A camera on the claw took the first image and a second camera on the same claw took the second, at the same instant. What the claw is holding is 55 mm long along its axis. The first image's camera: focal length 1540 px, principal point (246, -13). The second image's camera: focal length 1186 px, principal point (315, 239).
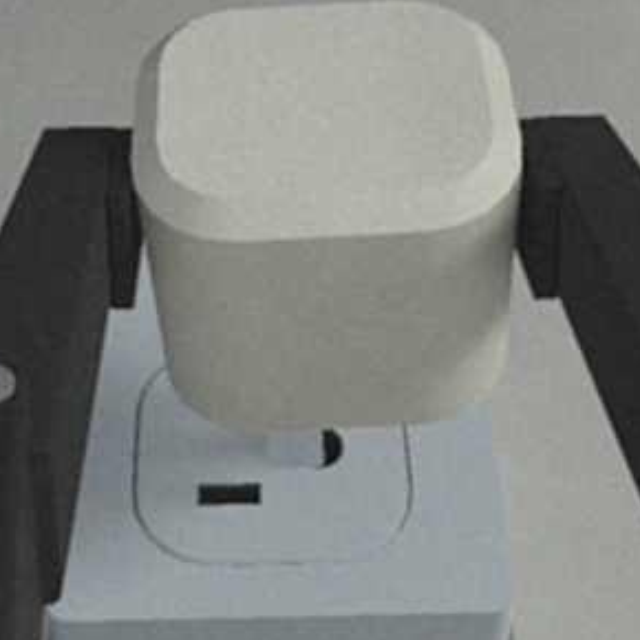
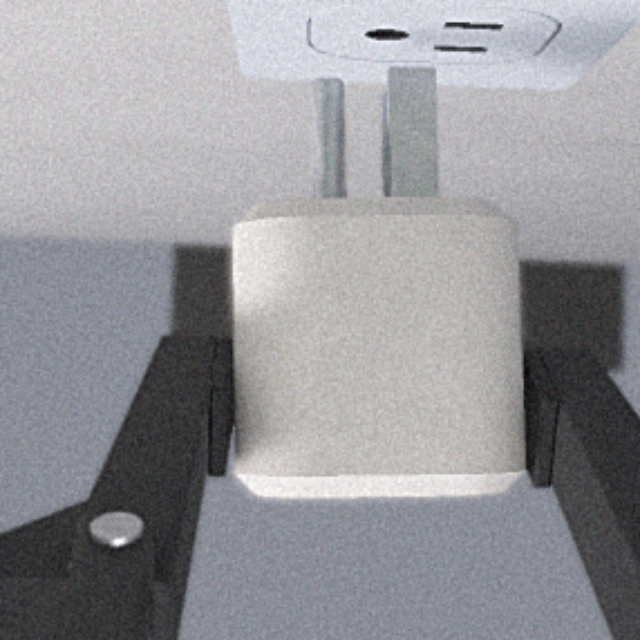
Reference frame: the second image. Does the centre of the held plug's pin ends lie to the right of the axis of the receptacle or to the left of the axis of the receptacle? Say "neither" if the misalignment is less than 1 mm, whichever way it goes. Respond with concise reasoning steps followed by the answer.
Leading end at (369, 80), receptacle at (429, 36)
Gap along the axis ≈ 6.4 mm
Pushed straight in, it lands at (371, 34)
Its miss has a component of 58.4 px left
Scale that way ≈ 7.26 px/mm
Offset = 58.4 / 7.26 = 8.0 mm
Answer: left
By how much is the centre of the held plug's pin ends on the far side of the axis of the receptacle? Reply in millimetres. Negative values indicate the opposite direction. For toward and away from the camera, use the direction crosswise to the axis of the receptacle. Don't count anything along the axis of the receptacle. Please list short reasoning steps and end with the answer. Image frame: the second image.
The second image: leading end at (369, 80), receptacle at (429, 36)
The first image: leading end at (337, 414), receptacle at (270, 447)
Let g be the gap along the axis, d the offset away from the second image's camera, and s the offset to the right in the second image
s ≈ -8.0 mm
In the second image it looks 6.0 mm out along the axis: 0.97 g + 0.25 d + 0.01 s = 6.0
In the first image it looks 3.8 mm out along the axis: 0.57 g + 0.82 d - 0.07 s = 3.8
Solving: g = 6.4 mm, d = -0.5 mm
Answer: -0.5
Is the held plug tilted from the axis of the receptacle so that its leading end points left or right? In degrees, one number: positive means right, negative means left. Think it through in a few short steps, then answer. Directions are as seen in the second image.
Leading end at (369, 80)
50 mm back along its center line: (376, 448)
If it were straight, that would be at (358, 447)
The difference has a component of 19.1 px right
At about 7.53 px/mm, that's 19.1 / 7.53 = 2.5 mm
Its tail end leans asin(2.5 / 50) = 3° that way, so its leading end points left
Answer: -3
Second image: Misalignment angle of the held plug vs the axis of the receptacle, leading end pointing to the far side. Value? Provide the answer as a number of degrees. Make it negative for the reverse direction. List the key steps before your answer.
If it were straight, the held plug would be seen about 78° from end-on
It's seen about 75° from end-on
Its tail end leans 78 - 75 = 3° to the near side, so its leading end points to the far side
Answer: 3
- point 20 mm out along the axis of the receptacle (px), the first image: (269, 344)
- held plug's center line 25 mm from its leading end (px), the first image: (331, 286)
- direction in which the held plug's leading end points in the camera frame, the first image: [0.07, 0.74, 0.67]
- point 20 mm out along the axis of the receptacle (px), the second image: (425, 180)
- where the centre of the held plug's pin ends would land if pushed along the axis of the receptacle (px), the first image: (336, 445)
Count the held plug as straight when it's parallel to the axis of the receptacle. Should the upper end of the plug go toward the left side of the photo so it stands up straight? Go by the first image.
No
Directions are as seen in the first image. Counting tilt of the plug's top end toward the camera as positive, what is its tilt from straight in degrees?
3°
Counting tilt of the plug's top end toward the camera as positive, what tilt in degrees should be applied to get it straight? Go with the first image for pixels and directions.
-3°
